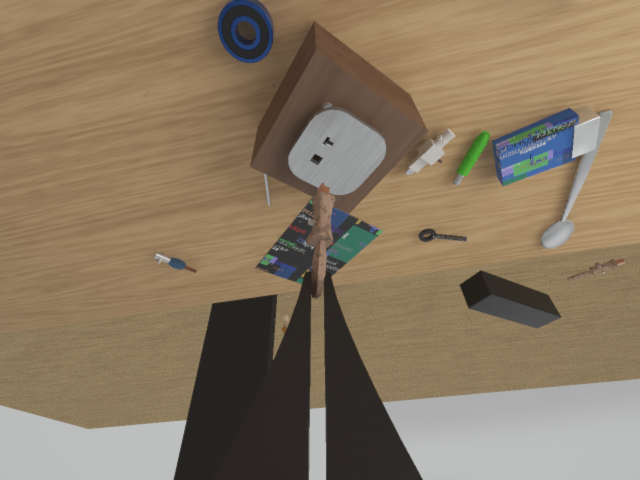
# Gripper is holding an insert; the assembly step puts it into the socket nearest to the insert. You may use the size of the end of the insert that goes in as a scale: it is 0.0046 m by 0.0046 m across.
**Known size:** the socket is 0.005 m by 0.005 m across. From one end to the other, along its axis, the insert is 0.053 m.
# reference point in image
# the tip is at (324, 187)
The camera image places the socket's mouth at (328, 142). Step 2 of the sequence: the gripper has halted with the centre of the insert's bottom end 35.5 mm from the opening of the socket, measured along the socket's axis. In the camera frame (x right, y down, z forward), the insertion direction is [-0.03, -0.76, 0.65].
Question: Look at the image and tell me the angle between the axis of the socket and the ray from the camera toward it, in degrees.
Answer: 31

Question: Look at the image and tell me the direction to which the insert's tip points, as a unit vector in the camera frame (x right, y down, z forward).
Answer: [0.06, -0.86, 0.50]

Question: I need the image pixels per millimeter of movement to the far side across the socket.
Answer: 1.7

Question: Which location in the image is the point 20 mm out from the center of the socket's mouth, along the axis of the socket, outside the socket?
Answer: (330, 164)

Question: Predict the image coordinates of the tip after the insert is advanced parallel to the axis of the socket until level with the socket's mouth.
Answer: (321, 144)

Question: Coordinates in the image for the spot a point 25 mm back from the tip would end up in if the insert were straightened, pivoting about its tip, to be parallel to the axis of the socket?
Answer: (326, 225)

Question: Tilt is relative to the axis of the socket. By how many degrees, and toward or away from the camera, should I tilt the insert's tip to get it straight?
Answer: 10 degrees, away from the camera.

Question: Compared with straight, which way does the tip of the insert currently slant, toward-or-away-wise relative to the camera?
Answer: Toward the camera

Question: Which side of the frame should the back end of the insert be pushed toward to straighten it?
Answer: Right

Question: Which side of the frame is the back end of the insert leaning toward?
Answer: Left

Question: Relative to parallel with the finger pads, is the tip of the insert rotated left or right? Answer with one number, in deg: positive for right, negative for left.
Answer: 4

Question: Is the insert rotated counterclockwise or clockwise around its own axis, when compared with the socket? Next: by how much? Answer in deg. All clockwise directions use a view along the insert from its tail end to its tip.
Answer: Hard to tell from this view: probably between 0 deg and 30 deg counterclockwise. I'd look again from closer, or from another side.
